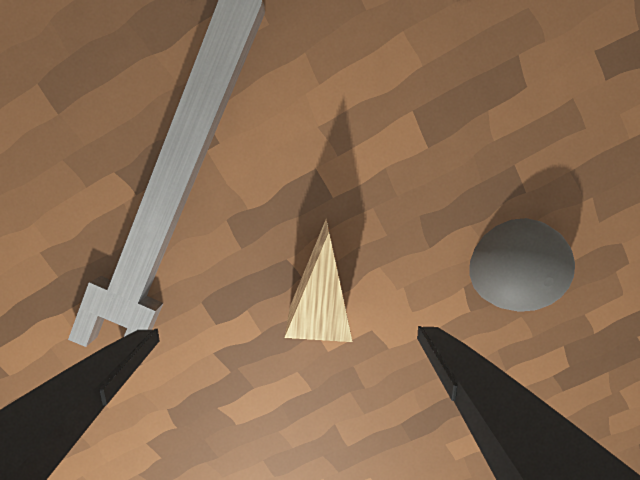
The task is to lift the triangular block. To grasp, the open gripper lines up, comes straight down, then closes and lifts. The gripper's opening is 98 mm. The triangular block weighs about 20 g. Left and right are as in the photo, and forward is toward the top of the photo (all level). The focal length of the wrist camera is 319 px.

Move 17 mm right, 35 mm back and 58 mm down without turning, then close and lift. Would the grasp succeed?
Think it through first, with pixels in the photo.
Open fingertips: [243, 333] and [411, 332]
Their height above the table: 11 mm
Way in: clear.
Between the pads: nothing. They close 5 mm to the side of it.
Answer: No
